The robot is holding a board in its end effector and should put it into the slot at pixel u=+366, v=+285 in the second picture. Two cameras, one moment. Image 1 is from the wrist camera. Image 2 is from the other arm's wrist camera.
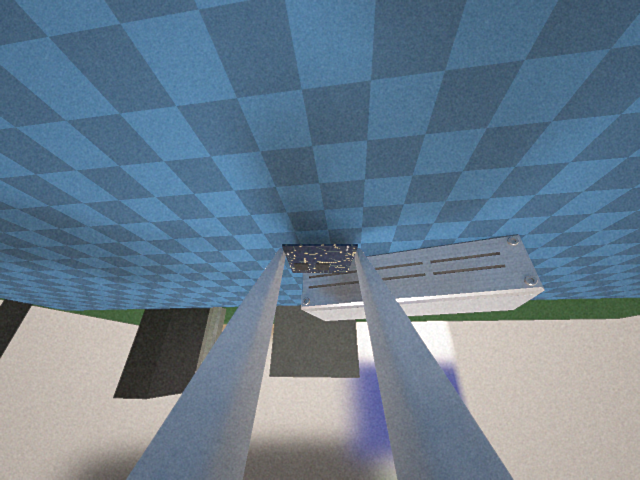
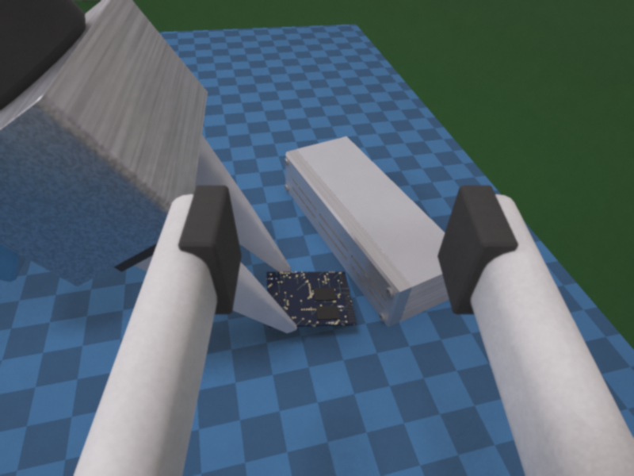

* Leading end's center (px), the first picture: (320, 271)
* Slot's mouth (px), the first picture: (332, 274)
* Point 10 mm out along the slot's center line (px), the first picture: (328, 270)
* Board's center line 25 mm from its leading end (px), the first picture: (320, 261)
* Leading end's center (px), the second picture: (350, 297)
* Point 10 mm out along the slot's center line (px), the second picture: (353, 291)
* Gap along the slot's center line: 16 mm
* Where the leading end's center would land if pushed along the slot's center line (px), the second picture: (370, 288)
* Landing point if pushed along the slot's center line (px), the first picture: (327, 278)

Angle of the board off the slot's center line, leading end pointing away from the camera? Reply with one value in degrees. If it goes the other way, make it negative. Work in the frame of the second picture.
-7

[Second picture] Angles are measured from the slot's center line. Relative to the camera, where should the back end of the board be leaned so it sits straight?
Toward the camera

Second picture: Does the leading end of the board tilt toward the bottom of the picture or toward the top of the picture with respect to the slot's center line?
Down

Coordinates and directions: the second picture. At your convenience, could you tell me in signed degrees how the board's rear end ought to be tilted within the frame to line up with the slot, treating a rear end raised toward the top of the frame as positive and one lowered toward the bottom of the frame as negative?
-21°

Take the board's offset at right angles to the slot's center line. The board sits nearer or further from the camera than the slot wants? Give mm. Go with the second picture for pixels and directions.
Nearer, 5 mm.

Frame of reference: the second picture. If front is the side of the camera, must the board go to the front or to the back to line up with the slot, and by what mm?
To the back, 5 mm.

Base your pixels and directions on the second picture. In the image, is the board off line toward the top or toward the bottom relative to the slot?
Toward the bottom
